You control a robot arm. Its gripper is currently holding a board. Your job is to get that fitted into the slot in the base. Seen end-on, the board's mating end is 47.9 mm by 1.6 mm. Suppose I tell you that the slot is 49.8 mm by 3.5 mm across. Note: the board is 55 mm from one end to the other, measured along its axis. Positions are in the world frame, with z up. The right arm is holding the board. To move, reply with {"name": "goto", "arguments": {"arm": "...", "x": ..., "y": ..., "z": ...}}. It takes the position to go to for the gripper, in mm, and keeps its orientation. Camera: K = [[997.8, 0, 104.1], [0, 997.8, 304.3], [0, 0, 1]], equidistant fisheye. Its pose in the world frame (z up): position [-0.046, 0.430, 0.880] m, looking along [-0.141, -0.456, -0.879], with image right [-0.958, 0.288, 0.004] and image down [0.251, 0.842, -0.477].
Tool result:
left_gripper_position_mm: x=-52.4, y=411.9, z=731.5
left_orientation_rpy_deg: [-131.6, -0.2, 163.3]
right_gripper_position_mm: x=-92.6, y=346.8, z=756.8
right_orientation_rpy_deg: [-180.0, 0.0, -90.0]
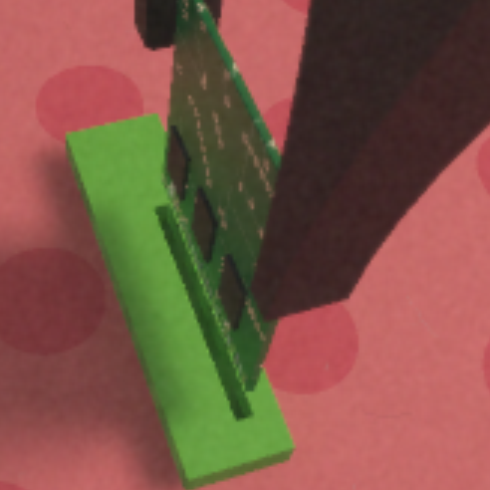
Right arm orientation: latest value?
[-180.0, 0.0, -90.0]
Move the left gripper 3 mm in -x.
{"name": "goto", "arguments": {"arm": "left", "x": -55.4, "y": 411.9, "z": 731.5}}
